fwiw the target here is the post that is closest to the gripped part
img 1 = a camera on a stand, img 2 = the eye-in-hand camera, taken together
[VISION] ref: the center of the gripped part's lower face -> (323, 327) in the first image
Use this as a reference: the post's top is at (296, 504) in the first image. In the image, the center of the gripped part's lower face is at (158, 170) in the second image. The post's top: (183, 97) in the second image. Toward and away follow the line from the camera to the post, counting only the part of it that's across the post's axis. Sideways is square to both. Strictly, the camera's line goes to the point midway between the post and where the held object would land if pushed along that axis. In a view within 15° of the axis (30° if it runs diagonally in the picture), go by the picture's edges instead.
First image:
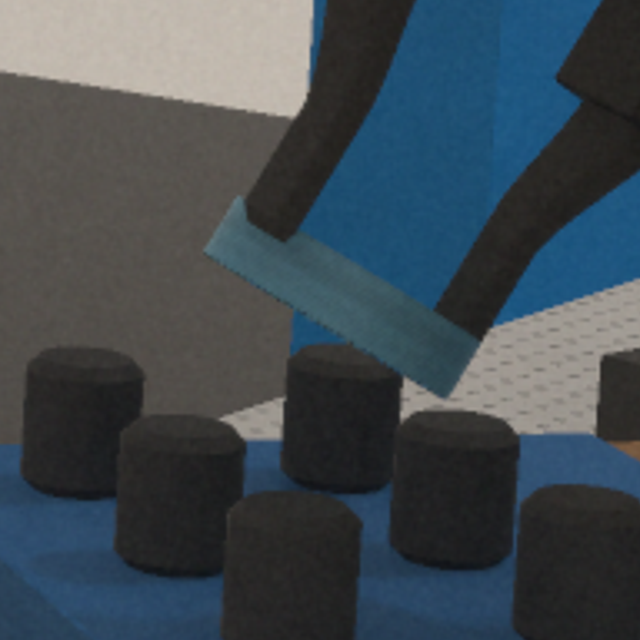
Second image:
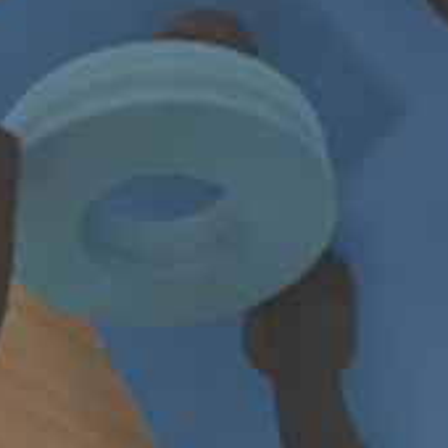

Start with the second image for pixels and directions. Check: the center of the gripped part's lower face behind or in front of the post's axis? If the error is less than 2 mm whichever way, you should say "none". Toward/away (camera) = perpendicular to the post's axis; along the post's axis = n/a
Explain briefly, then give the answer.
The second image: leading end at (158, 170), post at (183, 97)
The first image: leading end at (323, 327), post at (296, 504)
Let g be the gap along the axis, d the offset away from the second image's camera, and s the offset to the right in the second image
s ≈ 2.0 mm
In the second image it looks 9.0 mm out along the axis: 0.31 g + 0.95 d - 0.02 s = 9.0
In the first image it looks 24.9 mm out along the axis: 0.97 g - 0.13 d + 0.21 s = 24.9
Solving: g = 25.4 mm, d = 1.2 mm
Answer: none
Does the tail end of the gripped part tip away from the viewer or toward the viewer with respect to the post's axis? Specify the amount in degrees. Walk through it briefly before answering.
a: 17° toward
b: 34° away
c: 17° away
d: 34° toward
Leading end at (158, 170)
10 mm back along its center line: (162, 234)
If it were straight, that would be at (141, 201)
The difference has a component of 23.4 px away from the viewer
At about 8.02 px/mm, that's 23.4 / 8.02 = 2.9 mm
Its tail end leans asin(2.9 / 10) = 17° that way, so its leading end points toward the viewer
Answer: c
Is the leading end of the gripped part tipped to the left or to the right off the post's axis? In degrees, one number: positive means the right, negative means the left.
-24
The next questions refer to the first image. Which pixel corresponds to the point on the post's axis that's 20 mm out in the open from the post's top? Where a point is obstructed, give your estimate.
(305, 365)
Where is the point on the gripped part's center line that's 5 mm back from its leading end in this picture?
(342, 296)
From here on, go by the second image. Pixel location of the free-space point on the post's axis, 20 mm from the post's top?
(157, 139)
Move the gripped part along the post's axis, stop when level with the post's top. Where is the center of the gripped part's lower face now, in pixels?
(190, 111)
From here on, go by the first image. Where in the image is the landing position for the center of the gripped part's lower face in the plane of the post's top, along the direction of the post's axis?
(311, 503)
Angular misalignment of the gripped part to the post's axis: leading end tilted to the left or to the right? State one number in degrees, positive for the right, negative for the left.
-27
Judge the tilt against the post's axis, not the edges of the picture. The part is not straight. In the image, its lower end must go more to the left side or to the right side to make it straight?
right
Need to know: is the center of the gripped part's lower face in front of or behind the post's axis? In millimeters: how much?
1.0 mm behind
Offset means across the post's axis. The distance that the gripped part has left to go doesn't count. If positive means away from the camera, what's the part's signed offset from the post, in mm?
+1.0 mm
